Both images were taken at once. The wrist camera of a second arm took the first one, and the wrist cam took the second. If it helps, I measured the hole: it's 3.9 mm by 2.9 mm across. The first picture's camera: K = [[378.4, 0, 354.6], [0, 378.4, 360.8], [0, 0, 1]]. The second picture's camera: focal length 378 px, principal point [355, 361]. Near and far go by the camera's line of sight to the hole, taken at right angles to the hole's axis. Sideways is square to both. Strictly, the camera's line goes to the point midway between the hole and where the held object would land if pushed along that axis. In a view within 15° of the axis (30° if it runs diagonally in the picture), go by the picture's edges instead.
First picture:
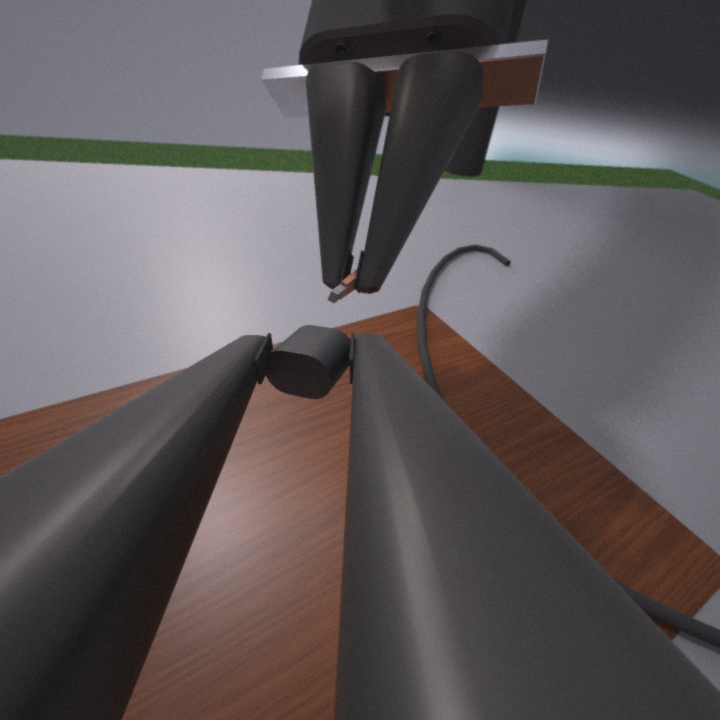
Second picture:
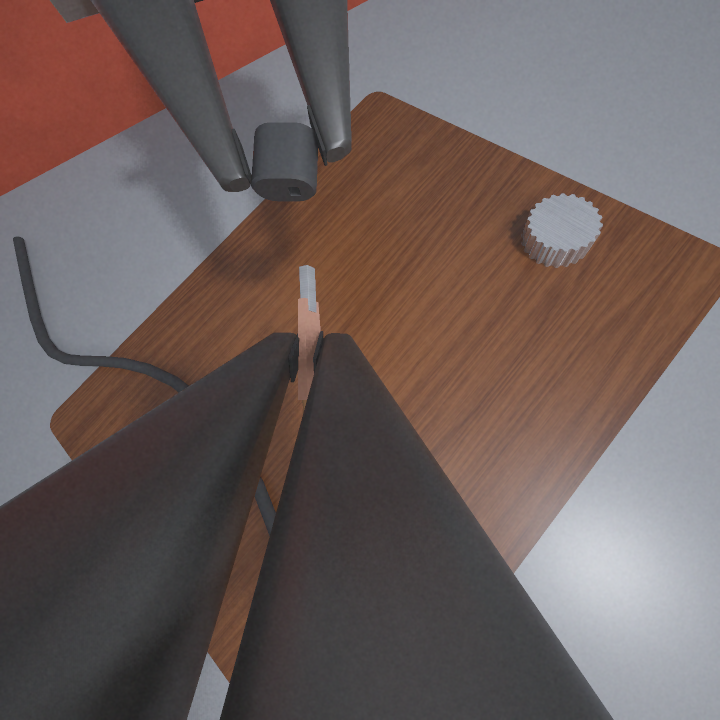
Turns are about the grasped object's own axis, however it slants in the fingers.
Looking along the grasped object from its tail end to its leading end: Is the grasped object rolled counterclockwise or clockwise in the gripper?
counterclockwise
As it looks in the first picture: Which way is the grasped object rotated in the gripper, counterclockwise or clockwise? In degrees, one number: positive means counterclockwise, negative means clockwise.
-24.5
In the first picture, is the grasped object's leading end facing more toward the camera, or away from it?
toward
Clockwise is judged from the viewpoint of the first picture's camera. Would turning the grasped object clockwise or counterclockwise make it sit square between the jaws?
counterclockwise
